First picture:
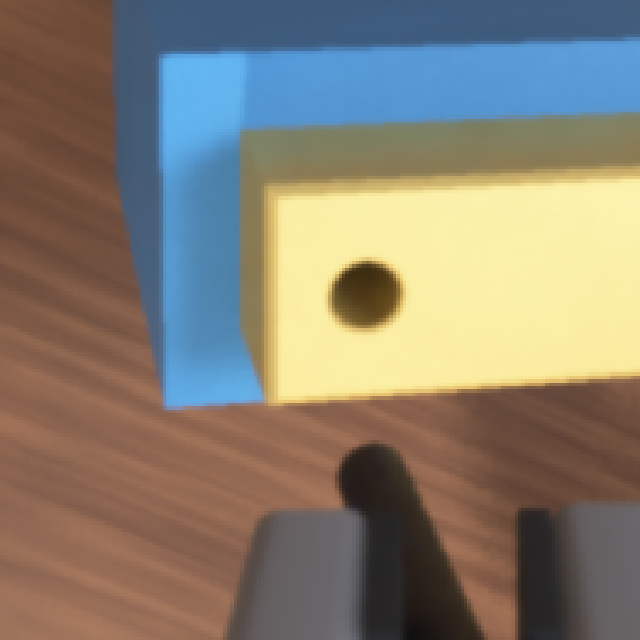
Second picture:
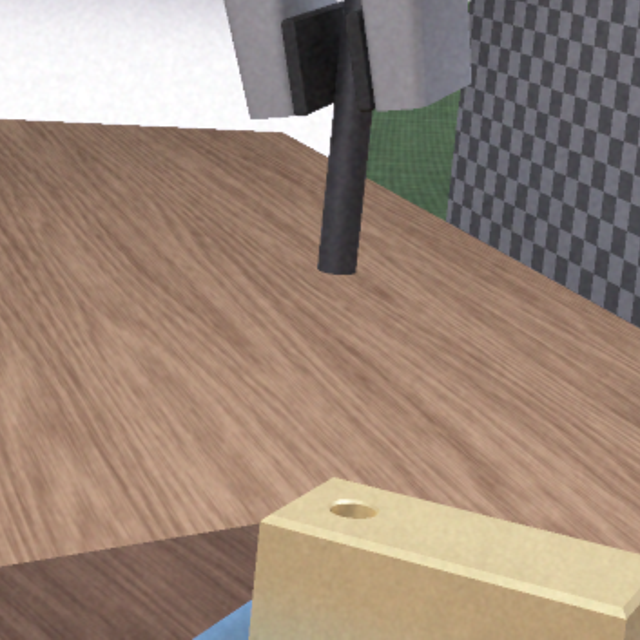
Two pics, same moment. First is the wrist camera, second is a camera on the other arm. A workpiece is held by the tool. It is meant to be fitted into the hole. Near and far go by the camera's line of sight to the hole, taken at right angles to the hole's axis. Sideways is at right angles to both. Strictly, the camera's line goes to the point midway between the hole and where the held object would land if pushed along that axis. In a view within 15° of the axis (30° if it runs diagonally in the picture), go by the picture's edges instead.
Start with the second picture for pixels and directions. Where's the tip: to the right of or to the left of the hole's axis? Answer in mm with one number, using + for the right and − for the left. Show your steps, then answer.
Tip at (336,270), hole at (353,509)
Gap along the axis ≈ 37.5 mm
Pushed straight in, it lands at (313,502)
Its miss has a component of 41.0 px to the left
Scale that way ≈ 6.38 px/mm
Offset = 41.0 / 6.38 = 6.4 mm
=> -6.4
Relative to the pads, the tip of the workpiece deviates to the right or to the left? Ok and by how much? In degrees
Left, 12°
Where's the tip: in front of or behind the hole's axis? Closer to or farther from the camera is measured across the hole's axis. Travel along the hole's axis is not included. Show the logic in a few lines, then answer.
The second picture: tip at (336,270), hole at (353,509)
The first picture: tip at (371,475), hole at (366,296)
Let g be the gap along the axis, d the offset away from the second picture's camera, and s the offset to the right in the second picture
s ≈ -6.4 mm
In the second picture it looks 35.6 mm out along the axis: 0.94 g + 0.35 d = 35.6
In the first picture it looks 13.5 mm out along the axis: 0.39 g - 0.92 d + 0.01 s = 13.5
Solving: g = 37.5 mm, d = 1.1 mm
=> Behind
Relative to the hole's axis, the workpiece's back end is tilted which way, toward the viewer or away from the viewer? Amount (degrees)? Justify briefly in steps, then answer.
Tip at (336,270)
20 mm back along its center line: (349,143)
If it were straight, that would be at (349,143)
The difference has a component of 0.0 px away from the viewer
At about 0.96 px/mm, that's 0.0 / 0.96 = 0.0 mm
Its back end leans asin(0.0 / 20) = 0° that way
=> 0°
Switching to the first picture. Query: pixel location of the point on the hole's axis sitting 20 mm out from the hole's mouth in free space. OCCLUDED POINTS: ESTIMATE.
(405,372)
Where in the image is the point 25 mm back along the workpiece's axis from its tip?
(434,626)
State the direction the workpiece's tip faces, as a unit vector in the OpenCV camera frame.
[-0.25, -0.22, 0.94]
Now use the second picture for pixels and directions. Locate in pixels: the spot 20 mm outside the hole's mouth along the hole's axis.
(366,386)
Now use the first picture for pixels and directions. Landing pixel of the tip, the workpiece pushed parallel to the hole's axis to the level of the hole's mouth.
(304,314)
